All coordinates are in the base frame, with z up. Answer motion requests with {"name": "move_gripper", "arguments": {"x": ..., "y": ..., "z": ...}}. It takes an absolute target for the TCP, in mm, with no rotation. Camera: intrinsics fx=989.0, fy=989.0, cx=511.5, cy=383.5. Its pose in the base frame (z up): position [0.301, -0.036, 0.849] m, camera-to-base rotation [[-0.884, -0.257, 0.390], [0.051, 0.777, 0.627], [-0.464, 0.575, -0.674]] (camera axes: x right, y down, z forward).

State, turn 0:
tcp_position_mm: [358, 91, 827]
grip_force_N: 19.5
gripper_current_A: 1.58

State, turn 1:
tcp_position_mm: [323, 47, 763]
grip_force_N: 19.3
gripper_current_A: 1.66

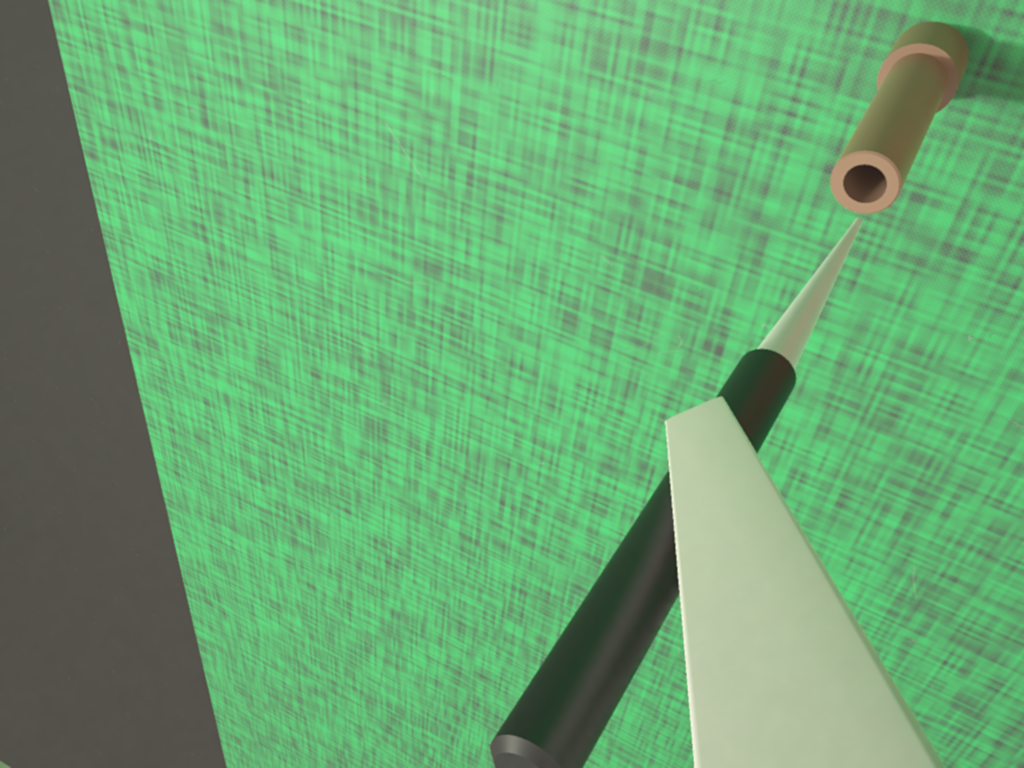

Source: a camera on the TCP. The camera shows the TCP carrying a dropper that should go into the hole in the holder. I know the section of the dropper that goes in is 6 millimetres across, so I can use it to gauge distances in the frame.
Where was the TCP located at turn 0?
[358, 91, 827]

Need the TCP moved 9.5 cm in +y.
{"name": "move_gripper", "arguments": {"x": 323, "y": 142, "z": 763}}

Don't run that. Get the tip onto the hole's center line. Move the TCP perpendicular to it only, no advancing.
{"name": "move_gripper", "arguments": {"x": 325, "y": 48, "z": 763}}
